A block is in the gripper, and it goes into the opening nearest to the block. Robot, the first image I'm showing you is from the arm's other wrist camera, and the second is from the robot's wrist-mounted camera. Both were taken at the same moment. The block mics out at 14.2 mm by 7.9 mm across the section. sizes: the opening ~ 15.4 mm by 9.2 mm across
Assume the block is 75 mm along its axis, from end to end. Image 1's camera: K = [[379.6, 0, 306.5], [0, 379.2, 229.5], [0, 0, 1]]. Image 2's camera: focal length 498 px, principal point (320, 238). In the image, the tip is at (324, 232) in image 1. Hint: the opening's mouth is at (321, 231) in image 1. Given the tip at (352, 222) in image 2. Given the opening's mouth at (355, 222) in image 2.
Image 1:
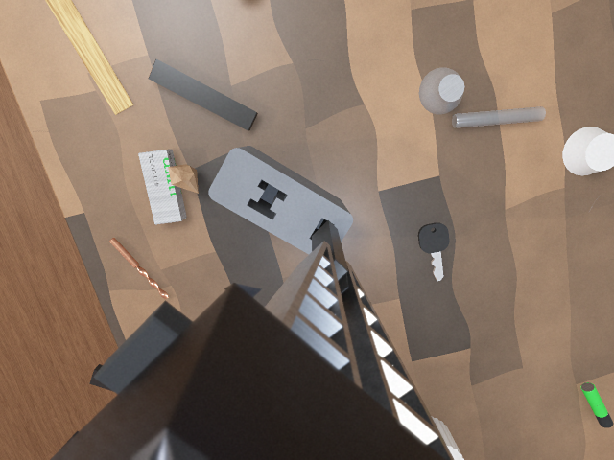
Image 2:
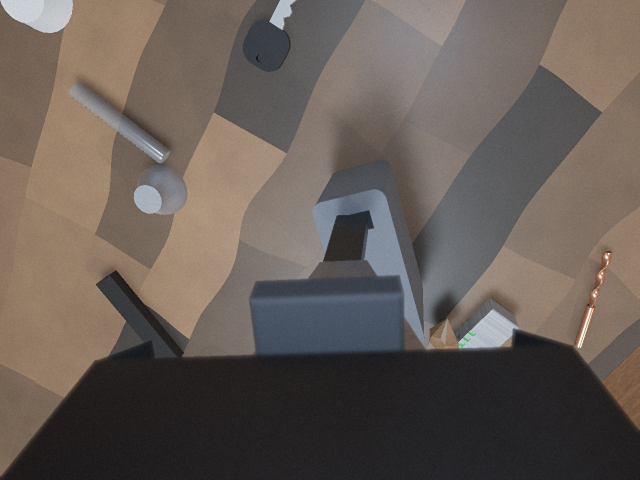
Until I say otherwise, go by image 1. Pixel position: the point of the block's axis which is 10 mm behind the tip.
(325, 236)

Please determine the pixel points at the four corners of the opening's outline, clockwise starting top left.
(322, 217), (334, 224), (321, 245), (309, 238)

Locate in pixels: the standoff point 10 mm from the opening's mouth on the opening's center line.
(323, 235)

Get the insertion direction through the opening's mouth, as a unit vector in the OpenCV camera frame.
[-0.03, -0.24, 0.97]

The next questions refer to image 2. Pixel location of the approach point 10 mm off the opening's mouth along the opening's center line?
(353, 230)

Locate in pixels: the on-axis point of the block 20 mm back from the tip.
(348, 240)

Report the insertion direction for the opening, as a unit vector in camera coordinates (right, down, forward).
[0.17, -0.38, 0.91]

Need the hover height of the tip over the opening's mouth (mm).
2.1

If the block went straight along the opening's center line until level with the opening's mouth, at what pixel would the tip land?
(353, 221)

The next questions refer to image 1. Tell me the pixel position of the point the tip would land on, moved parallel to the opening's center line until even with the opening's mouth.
(324, 231)

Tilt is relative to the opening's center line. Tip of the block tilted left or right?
Right

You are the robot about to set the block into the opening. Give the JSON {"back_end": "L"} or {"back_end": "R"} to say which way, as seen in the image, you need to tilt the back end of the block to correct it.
{"back_end": "R"}

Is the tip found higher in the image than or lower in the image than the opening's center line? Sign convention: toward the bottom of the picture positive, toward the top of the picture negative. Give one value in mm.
-0.2

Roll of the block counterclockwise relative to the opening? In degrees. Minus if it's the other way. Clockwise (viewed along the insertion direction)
-13

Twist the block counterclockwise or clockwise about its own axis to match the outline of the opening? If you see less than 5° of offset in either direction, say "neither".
Counterclockwise

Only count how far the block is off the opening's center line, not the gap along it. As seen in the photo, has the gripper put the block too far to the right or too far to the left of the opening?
It has put it too far to the right.

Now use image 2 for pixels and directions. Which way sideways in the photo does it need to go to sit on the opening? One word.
right

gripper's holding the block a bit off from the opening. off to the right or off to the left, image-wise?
to the left
